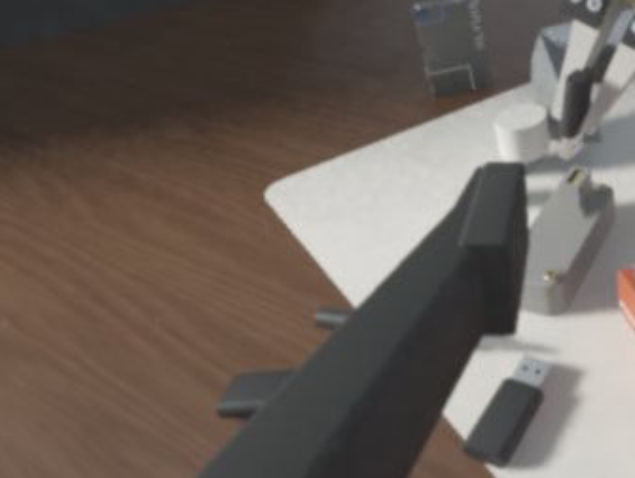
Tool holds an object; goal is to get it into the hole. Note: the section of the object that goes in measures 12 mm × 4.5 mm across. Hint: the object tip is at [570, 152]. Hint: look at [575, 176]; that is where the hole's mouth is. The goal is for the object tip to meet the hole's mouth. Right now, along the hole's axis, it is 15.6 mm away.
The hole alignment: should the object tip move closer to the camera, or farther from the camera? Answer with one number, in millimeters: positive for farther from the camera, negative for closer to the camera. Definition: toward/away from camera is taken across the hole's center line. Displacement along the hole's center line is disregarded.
4.2

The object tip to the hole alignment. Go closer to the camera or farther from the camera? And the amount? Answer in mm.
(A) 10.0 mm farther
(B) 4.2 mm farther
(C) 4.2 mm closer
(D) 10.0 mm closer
B

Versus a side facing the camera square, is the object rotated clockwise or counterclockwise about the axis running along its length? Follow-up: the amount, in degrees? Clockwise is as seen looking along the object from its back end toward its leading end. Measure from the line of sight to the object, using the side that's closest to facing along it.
Hard to tell from this view: probably between 45.0° clockwise and 13.0° clockwise. A closer look or another angle would help.

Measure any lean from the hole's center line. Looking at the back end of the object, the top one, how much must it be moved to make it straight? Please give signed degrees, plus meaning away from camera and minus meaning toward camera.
+4.9°

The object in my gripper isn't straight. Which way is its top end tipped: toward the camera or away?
Toward the camera.

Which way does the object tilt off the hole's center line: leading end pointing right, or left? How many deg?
10.2° left

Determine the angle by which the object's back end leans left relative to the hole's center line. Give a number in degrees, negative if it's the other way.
-10.2

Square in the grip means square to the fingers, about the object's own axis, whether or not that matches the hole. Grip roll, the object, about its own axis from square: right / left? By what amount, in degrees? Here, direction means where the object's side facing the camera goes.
Hard to tell from this view: probably between 29.0° left and 4.0° right. A closer look or another angle would help.

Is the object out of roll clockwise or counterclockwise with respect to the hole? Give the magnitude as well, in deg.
Hard to tell from this view: somewhere between 18.0° clockwise and 15.0° counterclockwise. A closer look or another angle would help.
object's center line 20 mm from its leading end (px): [575, 114]
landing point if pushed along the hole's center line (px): [573, 181]
